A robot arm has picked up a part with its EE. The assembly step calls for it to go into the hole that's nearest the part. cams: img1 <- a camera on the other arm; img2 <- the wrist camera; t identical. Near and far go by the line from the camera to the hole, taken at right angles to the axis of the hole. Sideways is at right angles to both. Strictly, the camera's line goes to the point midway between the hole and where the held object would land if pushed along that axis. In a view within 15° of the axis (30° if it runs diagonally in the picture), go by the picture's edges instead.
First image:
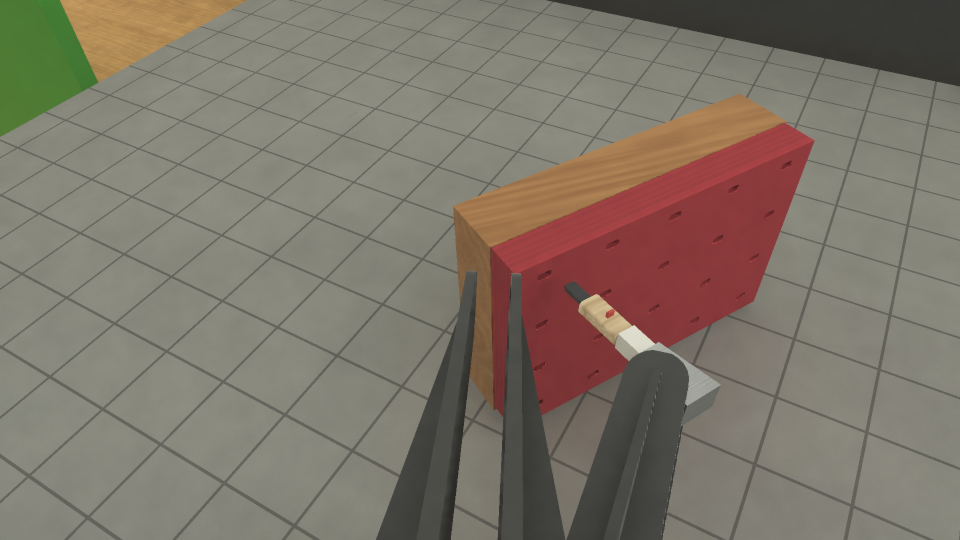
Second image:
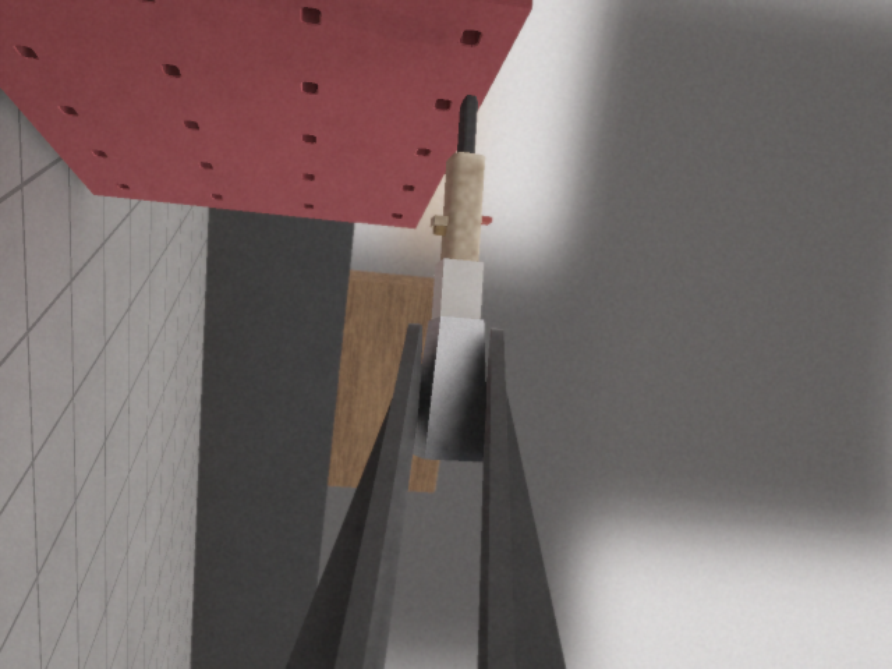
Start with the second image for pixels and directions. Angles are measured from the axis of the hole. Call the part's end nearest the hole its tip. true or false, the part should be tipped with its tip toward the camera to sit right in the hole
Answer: false

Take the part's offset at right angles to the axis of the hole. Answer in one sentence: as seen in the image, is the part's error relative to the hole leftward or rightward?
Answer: Its error is rightward.

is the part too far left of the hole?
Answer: no

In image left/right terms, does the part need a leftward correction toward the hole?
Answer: Yes

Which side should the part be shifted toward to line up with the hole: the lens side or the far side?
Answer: the lens side

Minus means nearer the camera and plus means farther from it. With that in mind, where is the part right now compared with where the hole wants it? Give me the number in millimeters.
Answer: +4.6 mm

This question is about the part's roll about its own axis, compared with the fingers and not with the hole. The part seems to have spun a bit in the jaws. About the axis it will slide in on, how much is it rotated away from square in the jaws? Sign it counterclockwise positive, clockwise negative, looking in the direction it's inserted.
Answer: -14°
